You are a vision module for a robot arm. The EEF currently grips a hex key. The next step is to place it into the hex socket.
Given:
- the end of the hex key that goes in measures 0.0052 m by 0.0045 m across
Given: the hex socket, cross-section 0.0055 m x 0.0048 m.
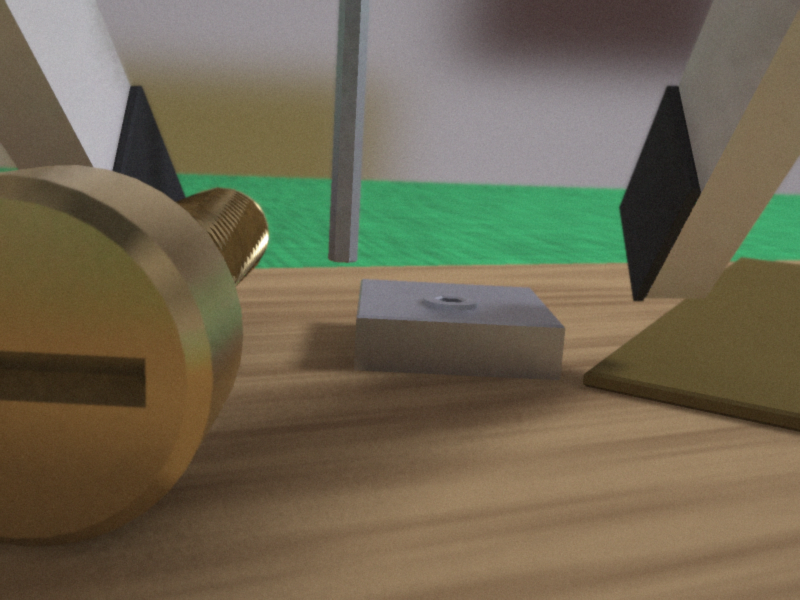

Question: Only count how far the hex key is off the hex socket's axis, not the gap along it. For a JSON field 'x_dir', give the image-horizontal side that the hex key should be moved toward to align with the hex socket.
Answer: right
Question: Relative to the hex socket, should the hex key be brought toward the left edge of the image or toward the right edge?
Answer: It should be brought toward the right edge.
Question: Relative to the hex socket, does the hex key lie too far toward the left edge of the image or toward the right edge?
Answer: It lies too far toward the left edge.
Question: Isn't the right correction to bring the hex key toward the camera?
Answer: No
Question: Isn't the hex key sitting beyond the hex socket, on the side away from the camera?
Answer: No
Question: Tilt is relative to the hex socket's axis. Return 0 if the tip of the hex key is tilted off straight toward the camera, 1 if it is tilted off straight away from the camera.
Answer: 0
